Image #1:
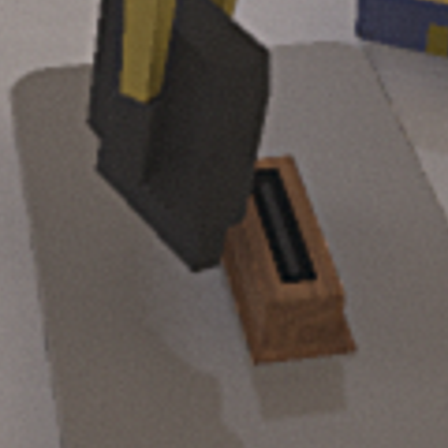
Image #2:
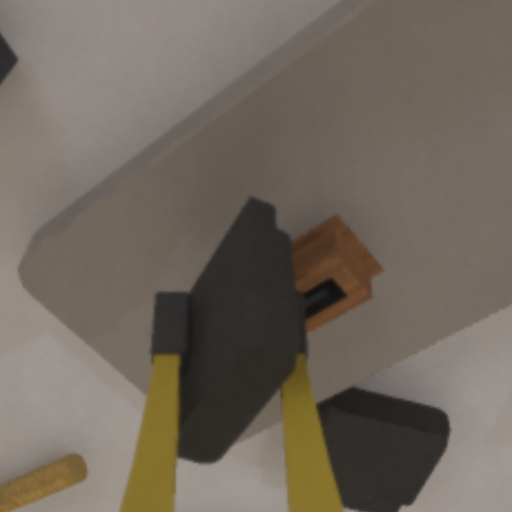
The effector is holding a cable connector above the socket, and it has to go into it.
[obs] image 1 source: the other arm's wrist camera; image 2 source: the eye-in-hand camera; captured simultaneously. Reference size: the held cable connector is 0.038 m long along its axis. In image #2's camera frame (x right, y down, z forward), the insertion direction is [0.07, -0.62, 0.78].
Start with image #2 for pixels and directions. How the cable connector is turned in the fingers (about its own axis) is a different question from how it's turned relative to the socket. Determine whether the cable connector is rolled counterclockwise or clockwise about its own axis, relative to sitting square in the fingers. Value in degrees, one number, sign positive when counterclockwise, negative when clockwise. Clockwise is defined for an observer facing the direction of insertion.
-26.6
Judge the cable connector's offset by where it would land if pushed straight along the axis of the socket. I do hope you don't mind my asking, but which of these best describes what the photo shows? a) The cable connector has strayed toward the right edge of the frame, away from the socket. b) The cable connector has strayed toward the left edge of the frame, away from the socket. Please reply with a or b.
b
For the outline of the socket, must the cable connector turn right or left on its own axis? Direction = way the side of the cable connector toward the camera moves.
right
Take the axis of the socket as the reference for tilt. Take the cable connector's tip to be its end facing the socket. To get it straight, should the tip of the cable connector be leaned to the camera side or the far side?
Lean it 6.5° to the far side.
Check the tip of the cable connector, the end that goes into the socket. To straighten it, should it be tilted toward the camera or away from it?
Away from it
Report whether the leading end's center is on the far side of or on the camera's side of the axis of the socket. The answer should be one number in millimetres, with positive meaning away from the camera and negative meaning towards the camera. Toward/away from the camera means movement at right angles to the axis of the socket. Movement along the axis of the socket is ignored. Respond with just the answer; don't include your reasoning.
-16.4
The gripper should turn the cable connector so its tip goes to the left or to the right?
So the tip goes to the right.
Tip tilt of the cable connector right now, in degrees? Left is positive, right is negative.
+6.0°
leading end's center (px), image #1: (156, 217)
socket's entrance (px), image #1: (279, 223)
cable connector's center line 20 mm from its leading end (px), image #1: (172, 113)
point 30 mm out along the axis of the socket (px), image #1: (285, 64)
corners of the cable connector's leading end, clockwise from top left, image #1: (94, 170), (121, 163), (221, 266), (193, 275)
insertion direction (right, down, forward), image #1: [0.00, 0.72, 0.69]
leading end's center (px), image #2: (226, 255)
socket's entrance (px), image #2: (279, 321)
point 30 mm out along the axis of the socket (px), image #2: (272, 425)
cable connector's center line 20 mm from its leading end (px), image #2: (227, 330)
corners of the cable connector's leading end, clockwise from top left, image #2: (250, 194), (276, 205), (206, 309), (182, 301)
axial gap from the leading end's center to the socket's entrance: 1.9 mm
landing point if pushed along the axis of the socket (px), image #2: (227, 250)
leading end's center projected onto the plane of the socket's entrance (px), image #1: (156, 226)
